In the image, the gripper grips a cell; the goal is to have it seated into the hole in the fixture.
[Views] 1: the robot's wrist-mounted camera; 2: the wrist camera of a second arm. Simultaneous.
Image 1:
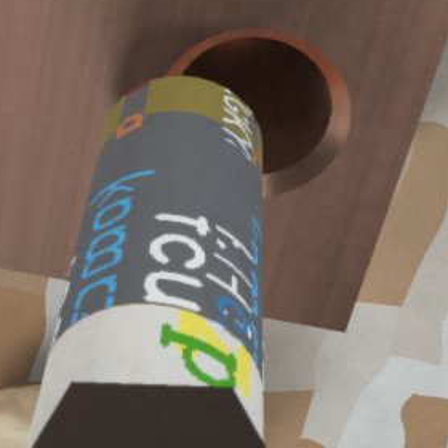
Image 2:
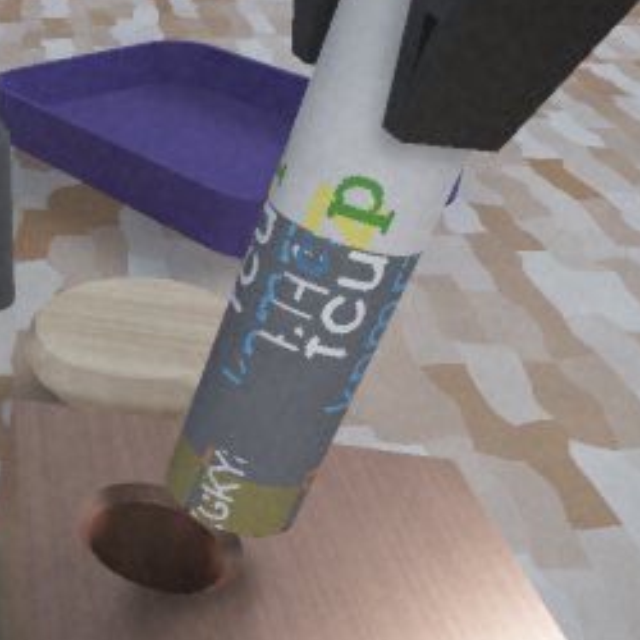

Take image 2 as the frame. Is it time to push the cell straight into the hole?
Not yet. Swing the cell's back end 3 degrees closer to the camera, pivoting on its leading end. Move the cell 7 mm left and 5 mm closer to the camera. Then slide it straight in.
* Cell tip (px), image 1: (182, 143)
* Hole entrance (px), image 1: (252, 116)
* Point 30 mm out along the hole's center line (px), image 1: (266, 268)
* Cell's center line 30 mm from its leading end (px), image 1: (161, 317)
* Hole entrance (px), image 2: (160, 534)
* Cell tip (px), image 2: (229, 496)
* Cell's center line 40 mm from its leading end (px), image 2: (349, 210)
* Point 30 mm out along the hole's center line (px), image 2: (226, 341)
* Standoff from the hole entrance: 7 mm
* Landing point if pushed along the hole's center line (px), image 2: (215, 533)
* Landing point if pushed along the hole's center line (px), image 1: (182, 116)
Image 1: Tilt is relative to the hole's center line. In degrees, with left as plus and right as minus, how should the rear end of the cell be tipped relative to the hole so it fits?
-3°
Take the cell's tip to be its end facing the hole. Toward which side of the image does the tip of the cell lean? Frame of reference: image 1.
Right
